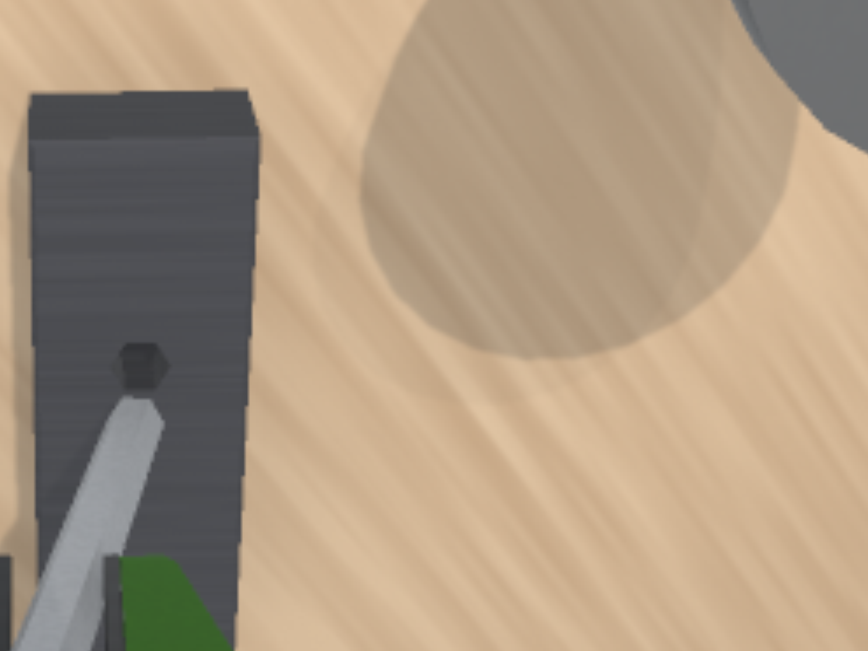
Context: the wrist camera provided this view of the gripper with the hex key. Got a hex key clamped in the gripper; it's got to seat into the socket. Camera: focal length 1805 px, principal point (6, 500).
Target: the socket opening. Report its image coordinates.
(140, 367)

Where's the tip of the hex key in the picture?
(136, 420)

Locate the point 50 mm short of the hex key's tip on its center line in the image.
(60, 623)

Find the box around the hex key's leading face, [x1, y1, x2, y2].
[109, 396, 162, 444]

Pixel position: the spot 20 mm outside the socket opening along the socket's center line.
(150, 465)

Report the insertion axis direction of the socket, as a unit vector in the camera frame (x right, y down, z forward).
[0.02, -0.52, 0.85]

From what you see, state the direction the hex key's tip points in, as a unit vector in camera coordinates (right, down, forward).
[0.18, -0.35, 0.92]

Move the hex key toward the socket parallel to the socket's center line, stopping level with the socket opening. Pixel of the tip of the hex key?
(133, 394)

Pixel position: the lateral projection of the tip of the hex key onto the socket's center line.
(143, 392)

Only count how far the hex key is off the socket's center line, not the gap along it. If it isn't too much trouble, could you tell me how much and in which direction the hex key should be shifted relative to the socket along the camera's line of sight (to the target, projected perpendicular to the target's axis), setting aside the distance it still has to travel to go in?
3.1 mm toward the camera

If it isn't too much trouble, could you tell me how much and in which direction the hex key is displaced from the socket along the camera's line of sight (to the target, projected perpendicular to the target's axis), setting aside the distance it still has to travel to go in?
3.1 mm away from the camera

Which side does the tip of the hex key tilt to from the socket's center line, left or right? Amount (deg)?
right, 8°

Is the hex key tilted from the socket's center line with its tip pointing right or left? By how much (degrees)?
right, 8°

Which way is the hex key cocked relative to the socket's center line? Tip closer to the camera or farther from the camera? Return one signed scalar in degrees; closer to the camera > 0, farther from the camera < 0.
-12

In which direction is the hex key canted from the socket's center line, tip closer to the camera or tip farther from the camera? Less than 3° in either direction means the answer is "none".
farther
